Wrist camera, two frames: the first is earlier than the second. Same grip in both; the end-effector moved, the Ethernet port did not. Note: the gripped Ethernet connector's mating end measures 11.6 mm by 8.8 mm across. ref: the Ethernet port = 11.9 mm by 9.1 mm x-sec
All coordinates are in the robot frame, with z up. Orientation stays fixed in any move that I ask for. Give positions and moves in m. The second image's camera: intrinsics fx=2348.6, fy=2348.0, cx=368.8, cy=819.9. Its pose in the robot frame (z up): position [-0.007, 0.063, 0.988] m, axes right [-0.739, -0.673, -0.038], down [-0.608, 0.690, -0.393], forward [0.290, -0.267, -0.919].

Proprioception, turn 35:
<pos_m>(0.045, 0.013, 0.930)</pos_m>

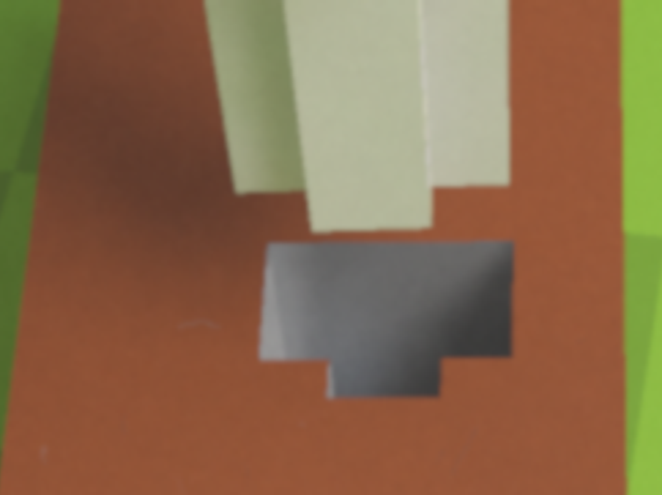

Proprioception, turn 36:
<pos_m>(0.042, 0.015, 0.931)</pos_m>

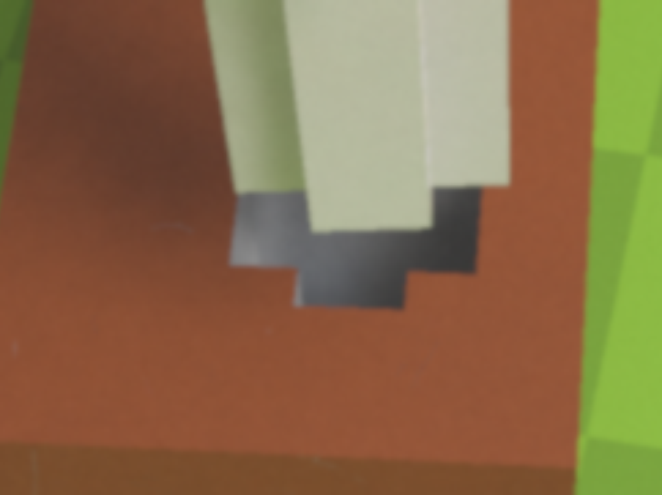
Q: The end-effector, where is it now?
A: (0.042, 0.015, 0.931)

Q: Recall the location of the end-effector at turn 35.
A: (0.045, 0.013, 0.930)

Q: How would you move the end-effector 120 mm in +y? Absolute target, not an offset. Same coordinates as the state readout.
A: (0.042, 0.135, 0.931)
